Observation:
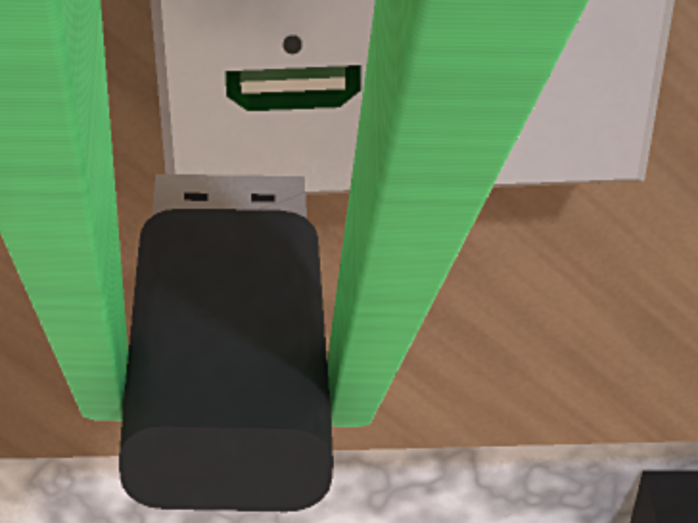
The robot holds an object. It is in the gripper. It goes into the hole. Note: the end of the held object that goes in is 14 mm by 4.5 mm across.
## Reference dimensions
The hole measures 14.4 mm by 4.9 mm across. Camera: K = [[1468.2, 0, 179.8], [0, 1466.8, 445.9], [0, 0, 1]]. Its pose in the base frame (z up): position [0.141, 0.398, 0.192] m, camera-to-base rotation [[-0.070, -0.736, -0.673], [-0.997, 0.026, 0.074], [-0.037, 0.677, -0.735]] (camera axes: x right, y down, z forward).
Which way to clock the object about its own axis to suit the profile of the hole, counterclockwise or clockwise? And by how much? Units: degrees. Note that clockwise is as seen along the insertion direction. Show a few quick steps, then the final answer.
Across its tip, its midline runs from (155, 193) to (302, 195)
Matched to the hole, that would run from (156, 197) to (303, 191)
So it's rolled about 4° clockwise
Answer: 4° counterclockwise
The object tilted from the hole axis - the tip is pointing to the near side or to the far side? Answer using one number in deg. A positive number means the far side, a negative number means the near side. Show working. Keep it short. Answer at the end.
If it were straight, the object would be seen about 33° from end-on
It's seen about 31° from end-on
Its rear end leans 33 - 31 = 2° to the near side, so its tip points to the far side
Answer: 2
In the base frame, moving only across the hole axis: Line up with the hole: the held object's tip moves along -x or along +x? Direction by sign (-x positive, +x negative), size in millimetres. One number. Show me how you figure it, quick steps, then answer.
Move right ≈ 6.5 mm, along [-0.02, -1.00, 0.00]
Move to the far side ≈ 1.7 mm, along [-1.00, 0.02, 0.00]
x: 6.5 × -0.02 + 1.7 × -1.0 = -1.8 mm
Answer: 1.8
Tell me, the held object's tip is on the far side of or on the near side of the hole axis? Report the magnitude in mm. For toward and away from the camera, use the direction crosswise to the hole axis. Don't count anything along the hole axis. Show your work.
Tip at (229, 194), hole at (293, 89)
Gap along the axis ≈ 23.0 mm
Pushed straight in, it lands at (232, 76)
Its miss has a component of 14.5 px to the near side
Scale that way ≈ 8.44 px/mm
Offset = 14.5 / 8.44 = 1.7 mm
Answer: 1.7 mm to the near side
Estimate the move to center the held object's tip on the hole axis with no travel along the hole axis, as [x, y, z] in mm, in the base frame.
[-1.9, -6.5, 0.0]
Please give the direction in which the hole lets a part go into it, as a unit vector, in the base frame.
[0.00, 0.00, -1.00]
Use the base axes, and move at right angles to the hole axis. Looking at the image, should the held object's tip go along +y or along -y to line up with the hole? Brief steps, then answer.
Move right ≈ 6.5 mm, along [-0.02, -1.00, 0.00]
Move to the far side ≈ 1.7 mm, along [-1.00, 0.02, 0.00]
y: 6.5 × -1.0 + 1.7 × 0.02 = -6.5 mm
Answer: -y
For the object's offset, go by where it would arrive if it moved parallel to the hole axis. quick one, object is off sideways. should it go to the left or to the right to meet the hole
to the right
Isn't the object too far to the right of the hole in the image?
No
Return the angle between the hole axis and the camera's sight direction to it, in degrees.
29
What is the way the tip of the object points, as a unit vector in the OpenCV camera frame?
[0.03, -0.65, 0.76]
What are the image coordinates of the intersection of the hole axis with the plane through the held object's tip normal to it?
(298, 208)
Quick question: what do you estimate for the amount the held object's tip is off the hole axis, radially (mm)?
6.8
